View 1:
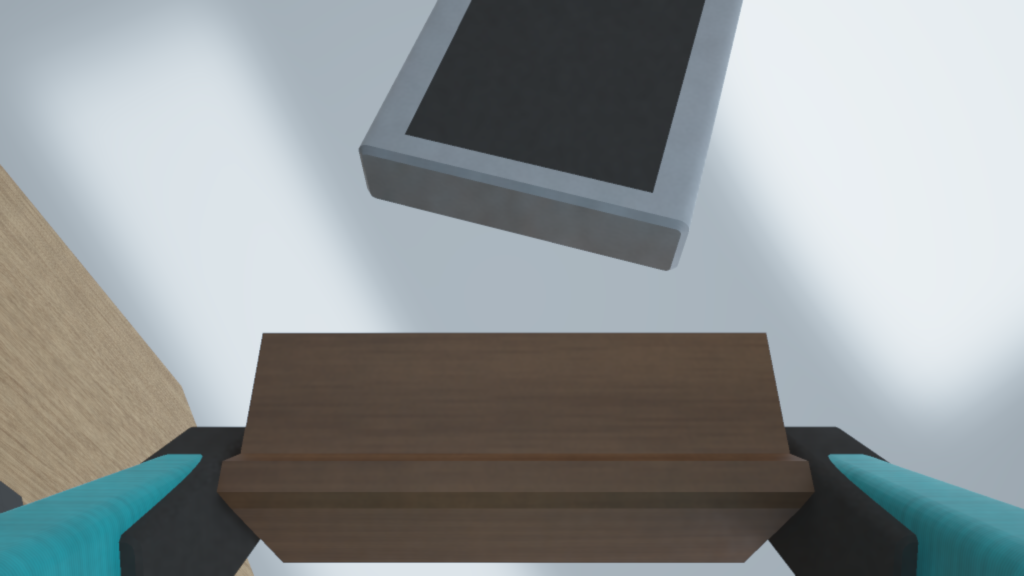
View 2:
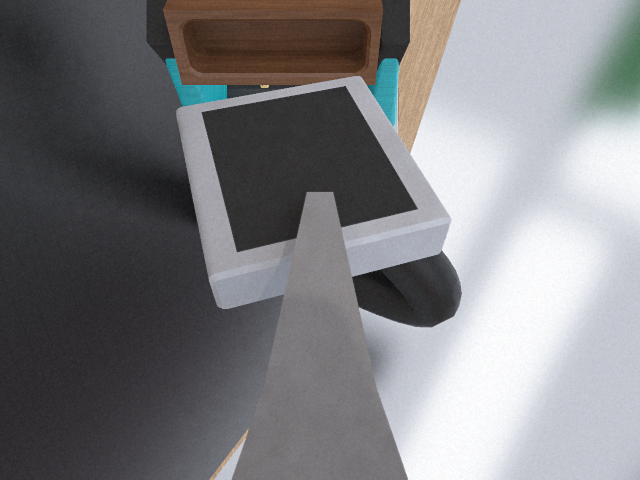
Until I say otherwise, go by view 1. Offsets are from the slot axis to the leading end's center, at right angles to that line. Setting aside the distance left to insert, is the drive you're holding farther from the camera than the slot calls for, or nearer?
Nearer
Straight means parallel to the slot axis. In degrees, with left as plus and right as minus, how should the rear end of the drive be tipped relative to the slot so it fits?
+17°
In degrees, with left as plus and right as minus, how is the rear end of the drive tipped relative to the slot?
-17°
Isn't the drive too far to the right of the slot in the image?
Yes
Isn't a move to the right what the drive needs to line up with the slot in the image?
No
